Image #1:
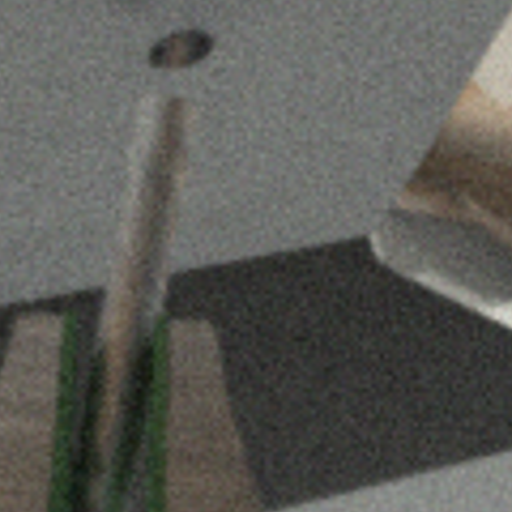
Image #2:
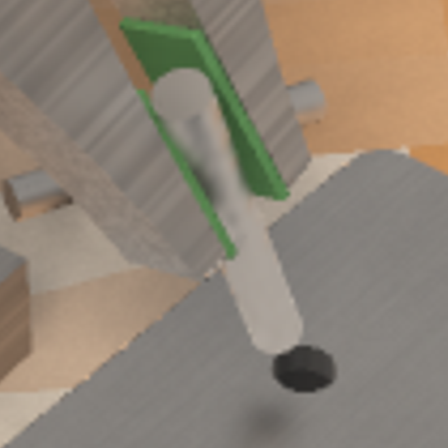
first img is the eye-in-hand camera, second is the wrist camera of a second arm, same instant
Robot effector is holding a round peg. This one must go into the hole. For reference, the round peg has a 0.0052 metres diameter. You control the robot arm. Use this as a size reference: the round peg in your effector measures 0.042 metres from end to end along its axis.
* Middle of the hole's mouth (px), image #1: (181, 50)
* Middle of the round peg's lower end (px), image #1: (167, 108)
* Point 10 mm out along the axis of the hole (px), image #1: (204, 146)
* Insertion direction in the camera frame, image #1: [-0.21, -0.95, 0.24]
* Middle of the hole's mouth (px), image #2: (304, 369)
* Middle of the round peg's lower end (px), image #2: (276, 330)
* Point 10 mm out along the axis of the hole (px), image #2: (309, 296)
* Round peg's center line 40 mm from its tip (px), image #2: (185, 105)
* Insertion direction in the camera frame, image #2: [-0.03, 0.69, 0.73]
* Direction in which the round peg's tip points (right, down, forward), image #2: [0.21, 0.44, 0.87]
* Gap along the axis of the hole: 6 mm
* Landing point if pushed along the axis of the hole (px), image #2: (274, 376)
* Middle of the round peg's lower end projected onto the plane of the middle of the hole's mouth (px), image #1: (152, 46)

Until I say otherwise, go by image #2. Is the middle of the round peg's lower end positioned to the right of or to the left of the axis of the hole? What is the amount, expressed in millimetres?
Left, 3 mm

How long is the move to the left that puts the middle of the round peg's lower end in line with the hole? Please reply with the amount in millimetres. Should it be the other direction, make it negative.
-3

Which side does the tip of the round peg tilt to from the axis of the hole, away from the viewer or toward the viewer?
Away

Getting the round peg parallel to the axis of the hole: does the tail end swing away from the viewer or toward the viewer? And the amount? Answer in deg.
Away, 18°

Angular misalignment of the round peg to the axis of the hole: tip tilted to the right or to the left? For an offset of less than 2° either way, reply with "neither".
Right

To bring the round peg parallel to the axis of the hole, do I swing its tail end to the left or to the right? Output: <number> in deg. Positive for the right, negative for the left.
12

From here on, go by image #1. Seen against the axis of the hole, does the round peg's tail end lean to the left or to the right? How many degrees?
Left, 21°

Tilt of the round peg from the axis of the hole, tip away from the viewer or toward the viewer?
Away

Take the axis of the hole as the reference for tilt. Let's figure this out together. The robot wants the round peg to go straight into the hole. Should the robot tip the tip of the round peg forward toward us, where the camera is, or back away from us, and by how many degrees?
Forward toward us, 4 degrees.
